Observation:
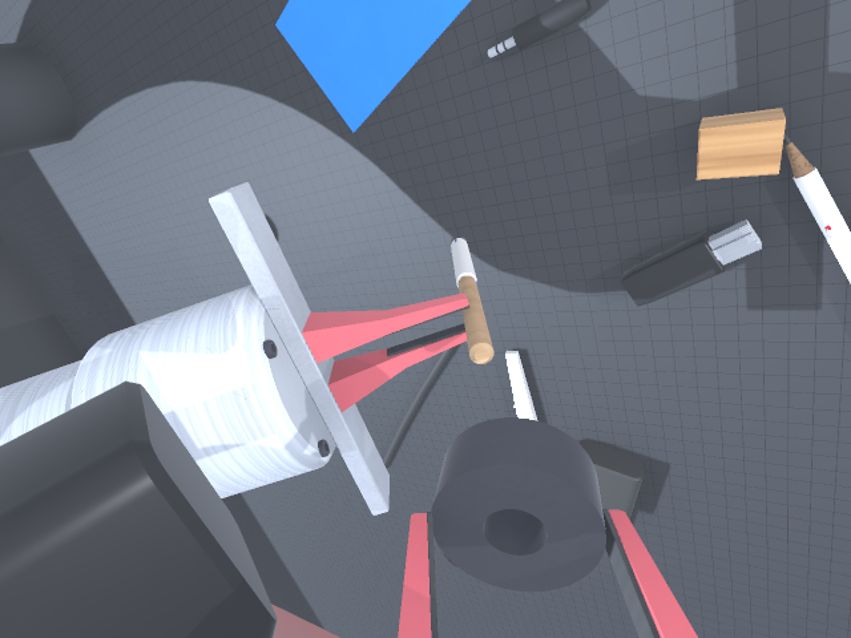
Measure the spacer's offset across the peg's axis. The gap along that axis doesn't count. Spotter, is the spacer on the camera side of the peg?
No
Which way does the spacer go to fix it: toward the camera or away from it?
Toward the camera, 3.0 mm.
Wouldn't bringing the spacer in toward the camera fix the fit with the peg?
Yes
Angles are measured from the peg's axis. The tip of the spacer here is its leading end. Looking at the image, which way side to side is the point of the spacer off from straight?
Right
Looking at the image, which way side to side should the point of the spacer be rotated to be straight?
Left
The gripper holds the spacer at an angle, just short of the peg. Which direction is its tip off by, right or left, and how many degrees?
Right, 11 degrees
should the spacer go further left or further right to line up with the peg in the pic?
further left
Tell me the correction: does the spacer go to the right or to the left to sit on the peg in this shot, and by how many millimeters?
To the left, 1.6 millimeters
